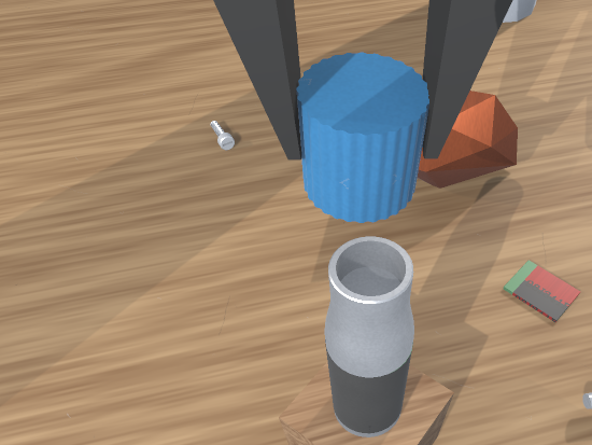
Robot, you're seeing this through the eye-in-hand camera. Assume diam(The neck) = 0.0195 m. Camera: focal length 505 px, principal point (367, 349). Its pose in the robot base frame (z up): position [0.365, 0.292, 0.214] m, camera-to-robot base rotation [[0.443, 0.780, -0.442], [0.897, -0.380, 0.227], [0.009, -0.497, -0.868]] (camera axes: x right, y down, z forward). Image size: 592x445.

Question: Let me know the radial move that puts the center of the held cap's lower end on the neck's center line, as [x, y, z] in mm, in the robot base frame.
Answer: [10.8, -2.4, 0.0]

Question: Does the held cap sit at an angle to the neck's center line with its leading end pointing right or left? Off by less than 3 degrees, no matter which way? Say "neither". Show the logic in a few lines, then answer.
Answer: Leading end at (359, 181)
20 mm back along its center line: (363, 92)
If it were straight, that would be at (359, 92)
The difference has a component of 4.5 px right
At about 5.64 px/mm, that's 4.5 / 5.64 = 0.8 mm
Its upper end leans asin(0.8 / 20) = 2° that way, so its leading end points left
Answer: neither

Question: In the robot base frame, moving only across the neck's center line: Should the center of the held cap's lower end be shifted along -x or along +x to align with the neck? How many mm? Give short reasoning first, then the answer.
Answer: Move right ≈ 2.6 mm, along [0.45, 0.89, 0.00]
Move to the far side ≈ -10.7 mm, along [-0.89, 0.45, 0.00]
x: 2.6 × 0.45 + -10.7 × -0.89 = 10.7 mm
Answer: 10.7 mm +x

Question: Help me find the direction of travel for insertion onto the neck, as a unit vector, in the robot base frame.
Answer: [0.00, 0.00, -1.00]

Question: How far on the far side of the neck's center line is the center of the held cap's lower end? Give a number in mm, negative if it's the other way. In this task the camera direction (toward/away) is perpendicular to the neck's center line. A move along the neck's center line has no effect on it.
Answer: 10.7

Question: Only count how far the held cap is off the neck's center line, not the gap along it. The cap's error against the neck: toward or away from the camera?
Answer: Away

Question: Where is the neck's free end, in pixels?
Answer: (370, 267)

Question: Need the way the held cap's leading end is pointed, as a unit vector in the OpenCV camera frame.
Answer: [-0.05, 0.50, 0.87]

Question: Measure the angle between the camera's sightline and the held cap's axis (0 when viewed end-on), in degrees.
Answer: 48

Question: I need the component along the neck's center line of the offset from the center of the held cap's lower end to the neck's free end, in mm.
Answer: 15.3

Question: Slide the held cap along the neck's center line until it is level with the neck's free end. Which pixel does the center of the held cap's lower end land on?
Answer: (359, 231)
